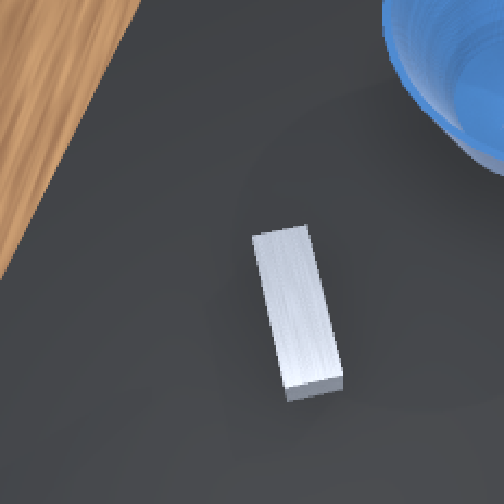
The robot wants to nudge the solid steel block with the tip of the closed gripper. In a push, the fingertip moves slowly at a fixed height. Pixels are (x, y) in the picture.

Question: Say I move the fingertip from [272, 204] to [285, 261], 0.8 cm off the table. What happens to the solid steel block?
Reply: It slides along with almost no turn.
